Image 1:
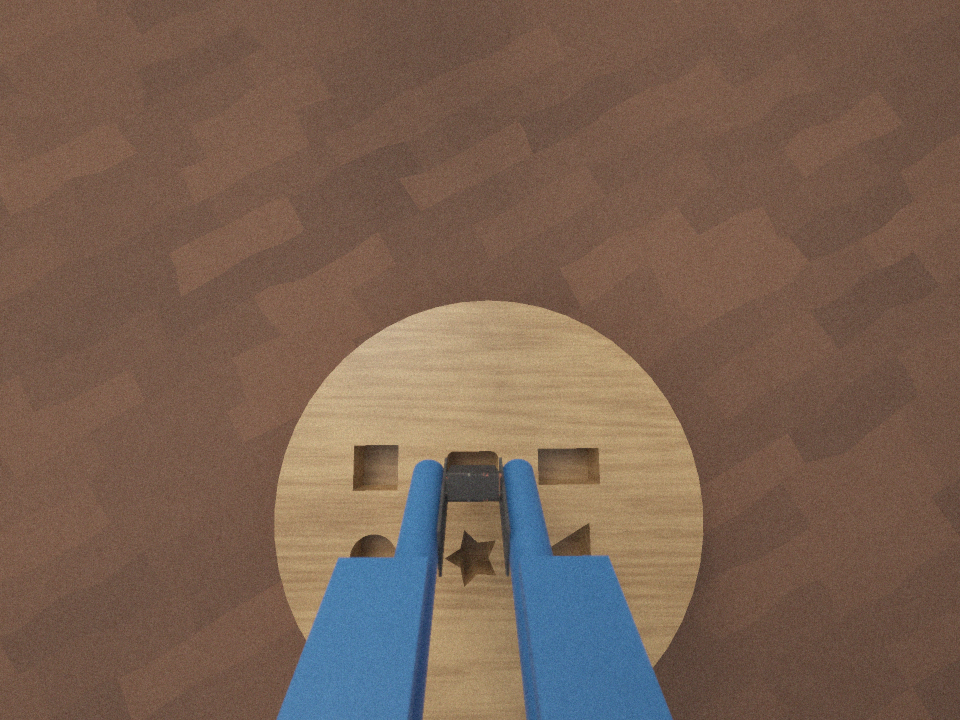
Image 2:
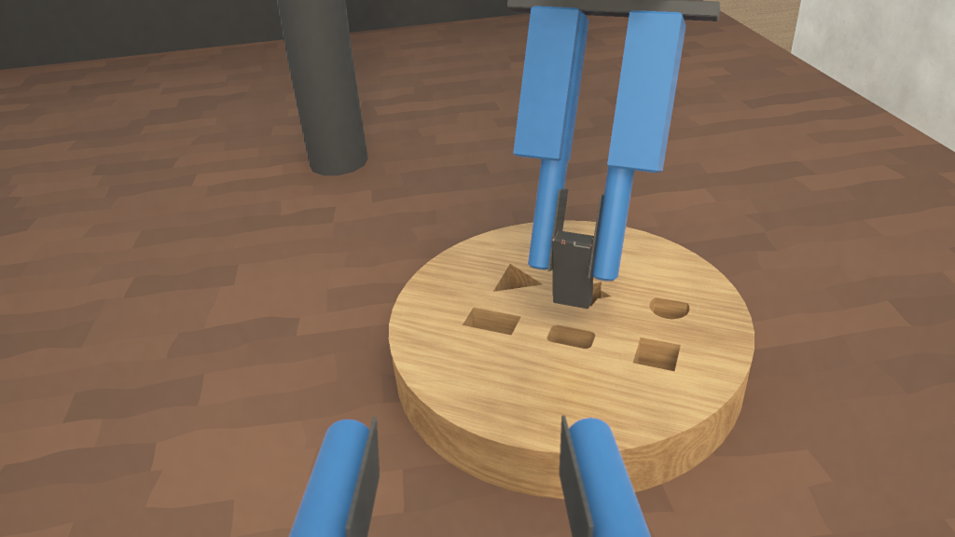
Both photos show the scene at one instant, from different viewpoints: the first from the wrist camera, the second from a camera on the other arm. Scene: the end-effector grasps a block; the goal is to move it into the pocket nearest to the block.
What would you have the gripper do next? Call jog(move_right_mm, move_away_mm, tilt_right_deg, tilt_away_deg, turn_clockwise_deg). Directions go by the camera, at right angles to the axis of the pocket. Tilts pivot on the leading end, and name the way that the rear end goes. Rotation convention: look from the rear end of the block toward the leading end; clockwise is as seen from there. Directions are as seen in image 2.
jog(-0.5, -1.6, 0, 0, 0)

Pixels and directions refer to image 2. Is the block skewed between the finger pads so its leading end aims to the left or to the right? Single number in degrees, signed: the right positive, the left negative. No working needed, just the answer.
0

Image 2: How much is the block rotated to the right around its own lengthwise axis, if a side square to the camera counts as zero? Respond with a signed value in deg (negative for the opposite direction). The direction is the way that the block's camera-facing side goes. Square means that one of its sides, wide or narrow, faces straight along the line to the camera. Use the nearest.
-14

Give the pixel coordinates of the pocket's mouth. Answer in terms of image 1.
[472, 467]

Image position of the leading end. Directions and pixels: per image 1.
[472, 476]

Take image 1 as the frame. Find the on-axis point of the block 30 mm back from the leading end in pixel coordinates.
[473, 485]

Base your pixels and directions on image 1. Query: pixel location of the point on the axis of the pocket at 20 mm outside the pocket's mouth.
[472, 471]

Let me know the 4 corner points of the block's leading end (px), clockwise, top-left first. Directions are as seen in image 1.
[452, 466], [493, 466], [493, 485], [451, 485]

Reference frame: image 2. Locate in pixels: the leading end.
[572, 301]

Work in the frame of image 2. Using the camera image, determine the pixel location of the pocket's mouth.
[571, 336]

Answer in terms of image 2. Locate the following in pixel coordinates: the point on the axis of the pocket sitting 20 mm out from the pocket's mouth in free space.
[571, 304]

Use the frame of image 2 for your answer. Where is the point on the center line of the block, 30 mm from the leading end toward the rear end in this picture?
[573, 248]

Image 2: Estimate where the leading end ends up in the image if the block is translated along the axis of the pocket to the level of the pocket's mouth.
[572, 334]

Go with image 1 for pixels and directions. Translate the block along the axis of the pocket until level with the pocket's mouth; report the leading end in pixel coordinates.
[472, 471]
